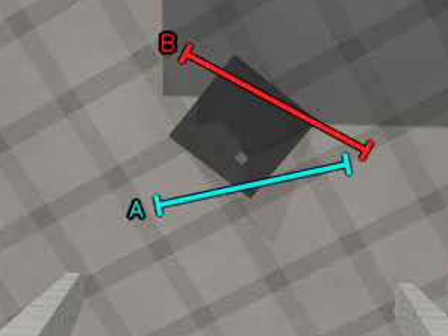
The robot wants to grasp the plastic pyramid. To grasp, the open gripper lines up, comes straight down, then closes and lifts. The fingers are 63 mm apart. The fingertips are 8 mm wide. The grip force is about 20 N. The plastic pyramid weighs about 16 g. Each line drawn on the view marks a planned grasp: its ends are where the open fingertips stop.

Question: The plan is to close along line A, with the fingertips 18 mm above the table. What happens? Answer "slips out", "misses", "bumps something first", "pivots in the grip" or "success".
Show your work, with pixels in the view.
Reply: Open fingertips: [158, 205] and [347, 164]
Way in: clear.
The fingers overlap it by 4 mm from their tips.
They meet a corner or a slope.
That's too steep for friction to hold.
Answer: slips out
